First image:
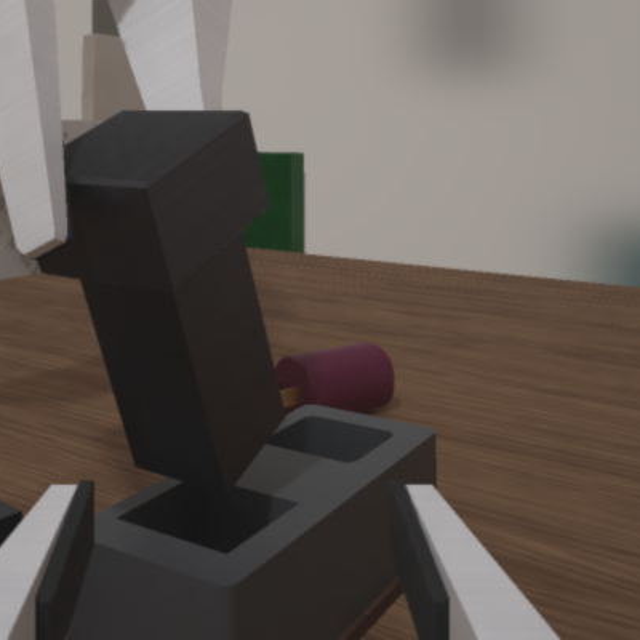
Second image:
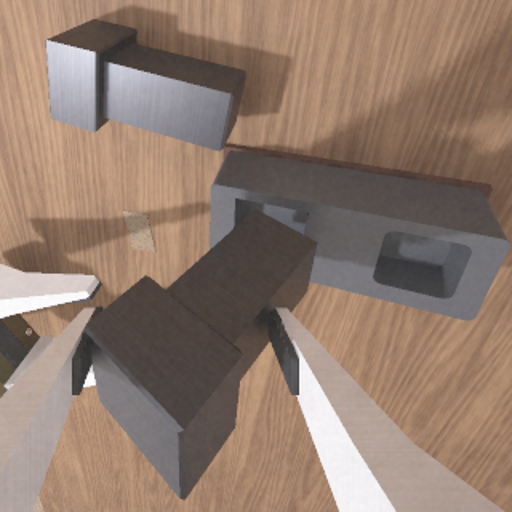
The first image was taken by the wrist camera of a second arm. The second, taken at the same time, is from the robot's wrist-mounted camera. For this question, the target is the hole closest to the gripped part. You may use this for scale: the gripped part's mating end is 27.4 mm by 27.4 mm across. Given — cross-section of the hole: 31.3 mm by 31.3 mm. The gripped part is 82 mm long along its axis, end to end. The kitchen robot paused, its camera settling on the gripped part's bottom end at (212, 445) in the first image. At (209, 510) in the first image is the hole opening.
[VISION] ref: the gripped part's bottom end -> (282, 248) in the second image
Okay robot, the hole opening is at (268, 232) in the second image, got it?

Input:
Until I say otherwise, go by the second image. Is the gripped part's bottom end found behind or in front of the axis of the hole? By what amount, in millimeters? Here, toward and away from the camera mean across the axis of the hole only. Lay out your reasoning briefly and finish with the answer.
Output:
The second image: leading end at (282, 248), hole at (268, 232)
The first image: leading end at (212, 445), hole at (209, 510)
Let g be the gap along the axis, d the offset away from the second image's camera, and s the offset to the right in the second image
s ≈ 7.2 mm
In the second image it looks 4.4 mm out along the axis: 0.68 g + 0.73 d - 0.02 s = 4.4
In the first image it looks 14.3 mm out along the axis: 0.92 g - 0.24 d + 0.3 s = 14.3
Solving: g = 11.9 mm, d = -4.9 mm
=> 4.9 mm in front
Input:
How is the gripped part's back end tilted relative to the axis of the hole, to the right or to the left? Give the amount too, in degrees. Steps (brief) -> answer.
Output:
Leading end at (282, 248)
50 mm back along its center line: (204, 333)
If it were straight, that would be at (262, 364)
The difference has a component of 64.2 px to the left
At about 3.25 px/mm, that's 64.2 / 3.25 = 19.8 mm
Its back end leans asin(19.8 / 50) = 23° that way, so its leading end points to the right
=> 23° left
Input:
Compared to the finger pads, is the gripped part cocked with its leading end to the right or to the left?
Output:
Right
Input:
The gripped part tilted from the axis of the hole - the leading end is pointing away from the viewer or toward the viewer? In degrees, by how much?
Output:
2° toward
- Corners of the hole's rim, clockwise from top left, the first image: (115, 518), (195, 474), (299, 503), (226, 554)
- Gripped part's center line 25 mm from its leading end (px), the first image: (189, 359)
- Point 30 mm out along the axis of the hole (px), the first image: (210, 380)
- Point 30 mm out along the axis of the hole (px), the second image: (256, 285)
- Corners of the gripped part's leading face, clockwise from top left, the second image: (259, 211), (315, 241), (306, 285), (254, 254)
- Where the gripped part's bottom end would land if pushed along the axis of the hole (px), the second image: (286, 228)
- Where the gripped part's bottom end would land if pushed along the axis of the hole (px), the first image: (212, 495)
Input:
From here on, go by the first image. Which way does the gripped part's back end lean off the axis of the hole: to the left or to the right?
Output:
Left
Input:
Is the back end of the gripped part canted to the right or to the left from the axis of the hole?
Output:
Left
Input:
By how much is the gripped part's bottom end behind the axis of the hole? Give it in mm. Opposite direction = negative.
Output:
8.6
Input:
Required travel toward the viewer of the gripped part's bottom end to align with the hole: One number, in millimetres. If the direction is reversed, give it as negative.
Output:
8.6
